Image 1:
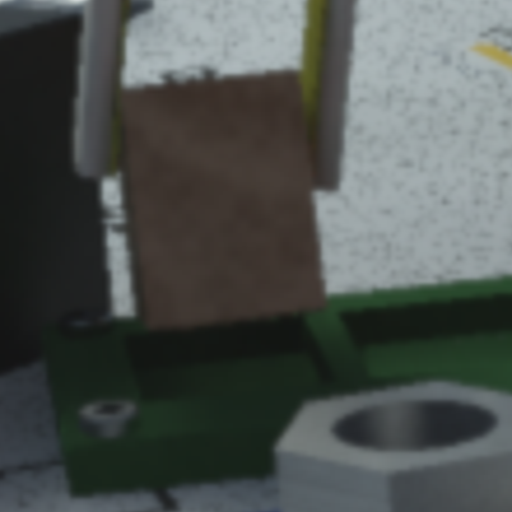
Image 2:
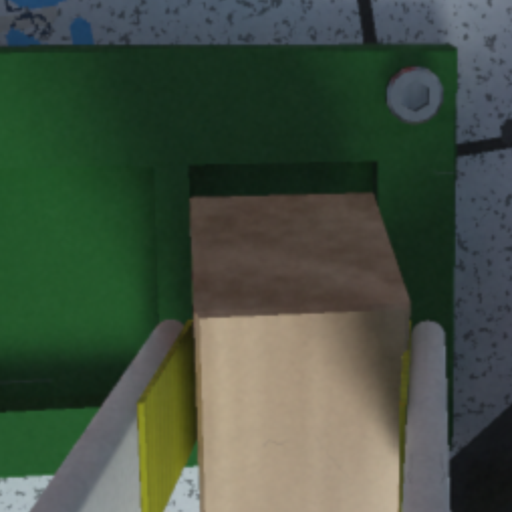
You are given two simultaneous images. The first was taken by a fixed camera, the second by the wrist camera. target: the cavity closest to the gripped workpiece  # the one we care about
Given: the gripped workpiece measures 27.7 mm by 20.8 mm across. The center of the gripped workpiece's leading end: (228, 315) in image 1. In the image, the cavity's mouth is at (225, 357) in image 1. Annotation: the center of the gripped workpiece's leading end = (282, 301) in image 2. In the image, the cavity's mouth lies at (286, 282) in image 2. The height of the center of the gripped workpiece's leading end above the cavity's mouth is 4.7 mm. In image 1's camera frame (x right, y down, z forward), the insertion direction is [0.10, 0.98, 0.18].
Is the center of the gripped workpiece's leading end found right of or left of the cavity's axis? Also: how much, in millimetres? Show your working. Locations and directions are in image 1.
Leading end at (228, 315), cavity at (225, 357)
Gap along the axis ≈ 4.7 mm
Pushed straight in, it lands at (231, 354)
Its miss has a component of 6.1 px right
Scale that way ≈ 8.42 px/mm
Offset = 6.1 / 8.42 = 0.7 mm
So: Right, 0.7 mm
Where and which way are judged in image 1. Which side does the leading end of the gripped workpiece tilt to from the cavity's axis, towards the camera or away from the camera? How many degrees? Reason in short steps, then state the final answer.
If it were straight, the gripped workpiece would be seen about 74° from end-on
It's seen about 87° from end-on
Its back end leans 87 - 74 = 13° away from the camera, so its leading end points towards the camera
So: Towards, 13°
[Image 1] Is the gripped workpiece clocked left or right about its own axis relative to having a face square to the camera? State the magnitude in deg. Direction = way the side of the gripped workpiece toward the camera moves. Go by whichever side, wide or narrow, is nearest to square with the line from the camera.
Right, 5°
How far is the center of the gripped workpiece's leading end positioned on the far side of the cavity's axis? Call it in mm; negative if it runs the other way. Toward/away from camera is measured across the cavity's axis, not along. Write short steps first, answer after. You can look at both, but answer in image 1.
Image 1: leading end at (228, 315), cavity at (225, 357)
Image 2: leading end at (282, 301), cavity at (286, 282)
Let g be the gap along the axis, d the offset away from image 1's camera, and s the offset to the right in image 1
s ≈ 0.7 mm
In image 1 it looks 4.9 mm out along the axis: 0.96 g + 0.28 d = 4.9
In image 2 it looks 2.0 mm out along the axis: 0.26 g + 0.92 d - 0.31 s = 2.0
Solving: g = 4.8 mm, d = 1.1 mm
So: 1.1
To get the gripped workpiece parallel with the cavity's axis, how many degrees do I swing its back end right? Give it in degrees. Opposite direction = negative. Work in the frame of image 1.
1
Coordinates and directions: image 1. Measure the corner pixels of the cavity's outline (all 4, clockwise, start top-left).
(122, 334), (303, 314), (337, 381), (141, 402)
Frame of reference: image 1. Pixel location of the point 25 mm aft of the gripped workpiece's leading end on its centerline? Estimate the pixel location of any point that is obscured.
(203, 107)
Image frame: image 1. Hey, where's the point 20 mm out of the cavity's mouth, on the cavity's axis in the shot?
(210, 194)
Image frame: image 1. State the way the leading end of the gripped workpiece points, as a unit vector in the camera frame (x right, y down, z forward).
[0.11, 0.99, -0.03]
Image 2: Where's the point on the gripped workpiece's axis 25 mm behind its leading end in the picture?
(300, 414)
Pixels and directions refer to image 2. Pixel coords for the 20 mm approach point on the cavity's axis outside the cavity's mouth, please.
(298, 328)
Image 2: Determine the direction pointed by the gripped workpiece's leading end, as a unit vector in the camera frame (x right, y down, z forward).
[-0.19, -0.41, 0.89]
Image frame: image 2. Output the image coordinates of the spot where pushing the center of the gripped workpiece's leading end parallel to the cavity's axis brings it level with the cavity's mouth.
(279, 291)
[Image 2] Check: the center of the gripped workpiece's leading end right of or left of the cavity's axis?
Left
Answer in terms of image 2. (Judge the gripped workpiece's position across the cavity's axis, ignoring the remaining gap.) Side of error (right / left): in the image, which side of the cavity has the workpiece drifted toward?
Left
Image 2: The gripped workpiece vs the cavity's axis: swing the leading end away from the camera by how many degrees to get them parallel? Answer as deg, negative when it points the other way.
12
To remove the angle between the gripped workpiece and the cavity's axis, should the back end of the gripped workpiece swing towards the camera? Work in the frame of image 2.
Yes
